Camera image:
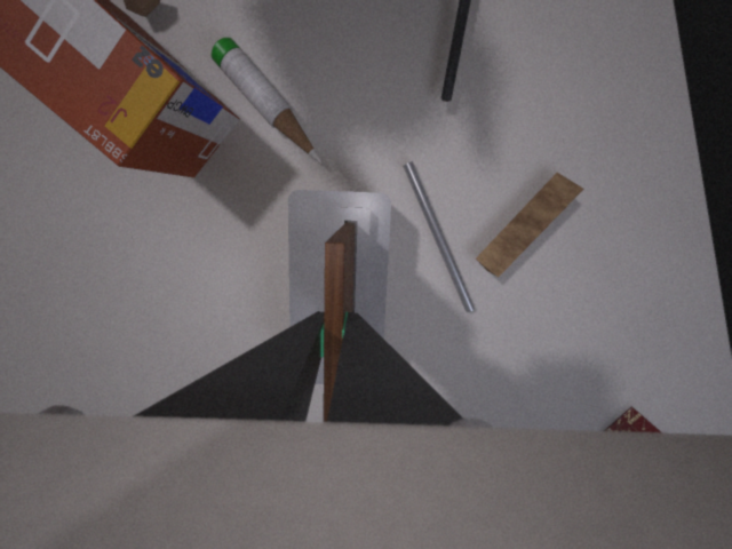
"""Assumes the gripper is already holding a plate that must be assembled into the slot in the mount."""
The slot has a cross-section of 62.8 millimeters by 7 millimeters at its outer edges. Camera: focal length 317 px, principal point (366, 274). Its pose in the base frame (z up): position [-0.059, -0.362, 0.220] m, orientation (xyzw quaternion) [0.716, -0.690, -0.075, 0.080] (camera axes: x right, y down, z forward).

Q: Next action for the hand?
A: It's lined up and straight, so slide it straight in.
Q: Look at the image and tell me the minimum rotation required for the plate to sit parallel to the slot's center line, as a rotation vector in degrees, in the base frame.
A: [0, 0, 0]
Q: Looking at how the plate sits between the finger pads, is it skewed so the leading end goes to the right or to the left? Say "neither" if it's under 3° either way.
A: neither
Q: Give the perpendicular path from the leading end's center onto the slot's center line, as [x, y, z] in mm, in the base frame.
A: [0.2, -0.3, 0.0]
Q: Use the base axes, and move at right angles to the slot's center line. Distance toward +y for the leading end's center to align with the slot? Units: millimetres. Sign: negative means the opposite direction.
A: -0.3
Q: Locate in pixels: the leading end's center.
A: (348, 277)
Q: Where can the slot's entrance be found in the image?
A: (349, 277)
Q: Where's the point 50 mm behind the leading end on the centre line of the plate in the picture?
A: (342, 306)
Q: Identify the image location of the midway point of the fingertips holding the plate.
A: (337, 323)
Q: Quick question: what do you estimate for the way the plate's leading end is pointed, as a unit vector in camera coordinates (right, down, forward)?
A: [0.00, -0.22, 0.98]
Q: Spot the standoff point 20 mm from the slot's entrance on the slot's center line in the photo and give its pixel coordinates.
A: (347, 286)
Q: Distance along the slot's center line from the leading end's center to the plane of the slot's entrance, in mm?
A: Unclear when looking along the axis: roughly 0 to 7 mm. A look from the side would settle it.
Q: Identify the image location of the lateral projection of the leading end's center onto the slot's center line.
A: (349, 277)
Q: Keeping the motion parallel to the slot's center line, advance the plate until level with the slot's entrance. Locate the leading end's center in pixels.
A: (349, 277)
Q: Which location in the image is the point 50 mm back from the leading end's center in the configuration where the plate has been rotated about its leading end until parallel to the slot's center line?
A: (342, 306)
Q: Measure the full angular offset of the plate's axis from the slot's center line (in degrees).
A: 0°
